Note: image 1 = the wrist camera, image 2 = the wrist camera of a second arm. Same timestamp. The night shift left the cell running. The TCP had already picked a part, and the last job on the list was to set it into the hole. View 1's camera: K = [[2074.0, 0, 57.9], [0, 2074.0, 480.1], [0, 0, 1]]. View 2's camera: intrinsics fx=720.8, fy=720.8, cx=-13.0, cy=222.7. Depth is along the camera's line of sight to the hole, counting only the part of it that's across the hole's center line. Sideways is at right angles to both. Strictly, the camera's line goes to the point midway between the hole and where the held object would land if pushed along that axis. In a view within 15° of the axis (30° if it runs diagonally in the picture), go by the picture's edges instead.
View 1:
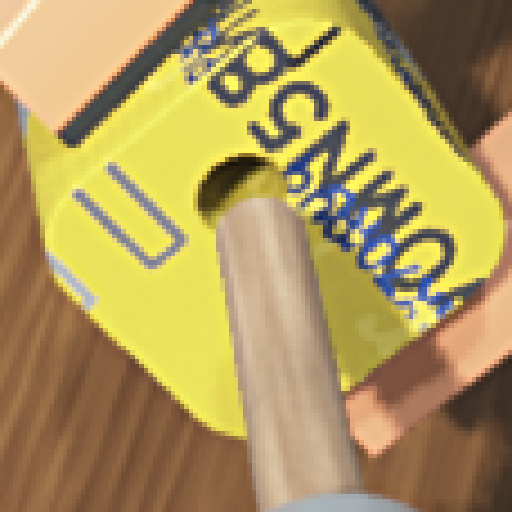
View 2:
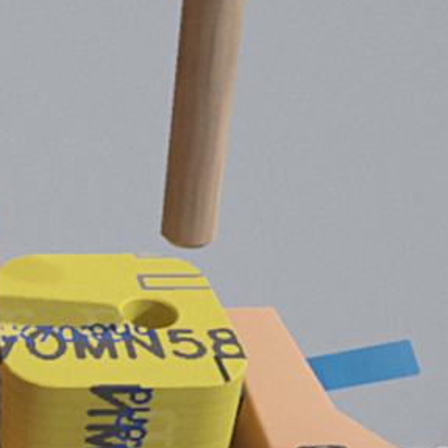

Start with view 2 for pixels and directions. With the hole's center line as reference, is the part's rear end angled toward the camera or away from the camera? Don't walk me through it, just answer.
Away
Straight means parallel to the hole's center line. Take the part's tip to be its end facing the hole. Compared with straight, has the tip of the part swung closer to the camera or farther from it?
closer
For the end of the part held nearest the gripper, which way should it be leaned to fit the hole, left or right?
right
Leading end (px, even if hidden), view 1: [259, 229]
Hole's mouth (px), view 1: [243, 199]
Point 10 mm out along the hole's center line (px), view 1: [265, 255]
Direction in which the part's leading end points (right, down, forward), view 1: [-0.03, -0.62, 0.78]
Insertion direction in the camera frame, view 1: [-0.10, -0.56, 0.82]
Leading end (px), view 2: [186, 241]
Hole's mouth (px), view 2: [148, 311]
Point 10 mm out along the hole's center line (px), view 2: [157, 250]
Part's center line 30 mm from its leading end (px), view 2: [212, 5]
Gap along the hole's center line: 12.2 mm
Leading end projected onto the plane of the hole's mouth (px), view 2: [175, 317]
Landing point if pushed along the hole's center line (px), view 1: [233, 161]
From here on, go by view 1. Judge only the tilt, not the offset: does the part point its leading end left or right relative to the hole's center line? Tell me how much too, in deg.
Right, 5°
